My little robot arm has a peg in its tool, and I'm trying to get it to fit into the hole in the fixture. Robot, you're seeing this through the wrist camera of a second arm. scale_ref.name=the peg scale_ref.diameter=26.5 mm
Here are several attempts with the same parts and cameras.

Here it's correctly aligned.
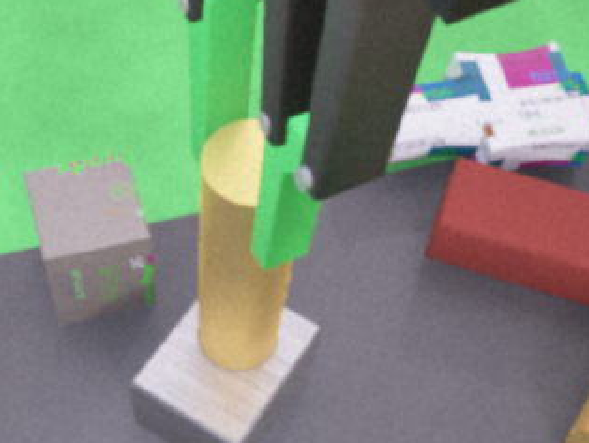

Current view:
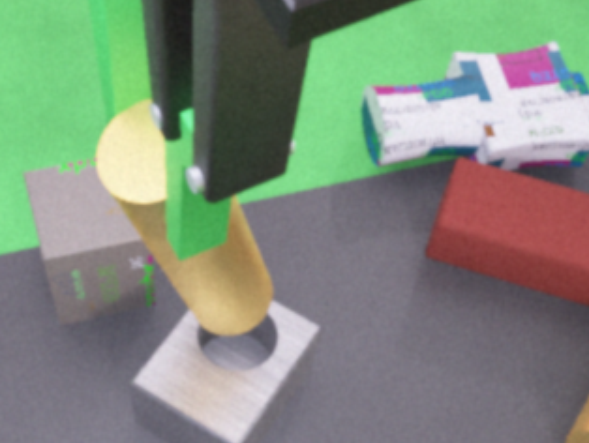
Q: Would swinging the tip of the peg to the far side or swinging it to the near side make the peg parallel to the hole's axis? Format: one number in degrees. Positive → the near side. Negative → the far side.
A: 10
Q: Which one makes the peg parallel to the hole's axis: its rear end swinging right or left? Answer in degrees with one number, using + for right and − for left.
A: 15
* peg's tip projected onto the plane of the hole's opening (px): [229, 321]

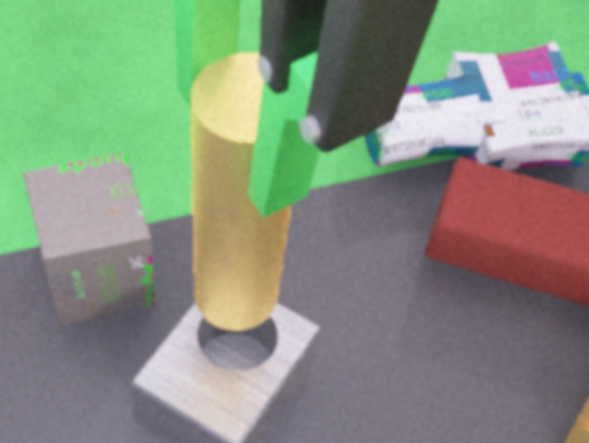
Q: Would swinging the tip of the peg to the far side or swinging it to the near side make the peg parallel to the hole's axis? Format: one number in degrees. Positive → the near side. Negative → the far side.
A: 1
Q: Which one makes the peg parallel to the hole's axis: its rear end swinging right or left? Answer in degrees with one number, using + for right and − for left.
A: 1
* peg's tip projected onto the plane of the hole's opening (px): [233, 319]

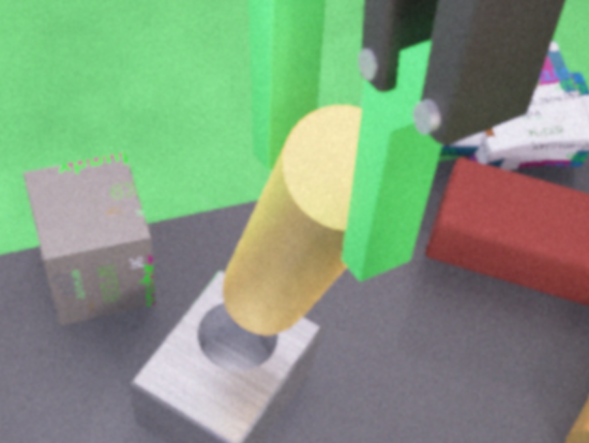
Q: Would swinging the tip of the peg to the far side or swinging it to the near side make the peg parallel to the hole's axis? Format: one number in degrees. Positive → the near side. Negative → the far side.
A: 15
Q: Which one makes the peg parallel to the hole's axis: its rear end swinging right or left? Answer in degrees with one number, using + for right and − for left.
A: -8
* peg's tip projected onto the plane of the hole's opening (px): [258, 341]

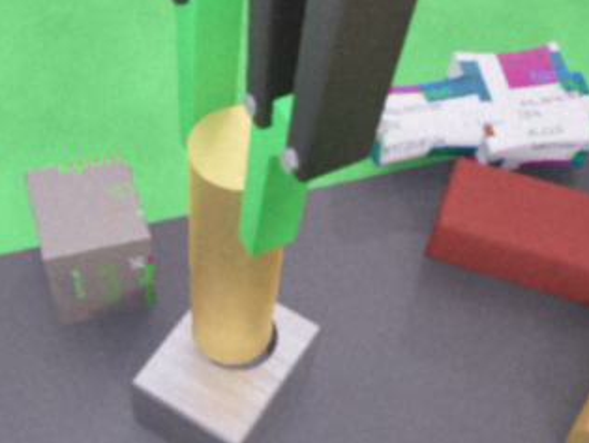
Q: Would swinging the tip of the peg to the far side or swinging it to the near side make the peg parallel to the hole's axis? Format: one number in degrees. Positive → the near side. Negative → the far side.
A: -1
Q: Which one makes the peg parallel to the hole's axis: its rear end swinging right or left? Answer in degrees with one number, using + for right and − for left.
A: 1
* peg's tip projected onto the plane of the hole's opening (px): [231, 331]
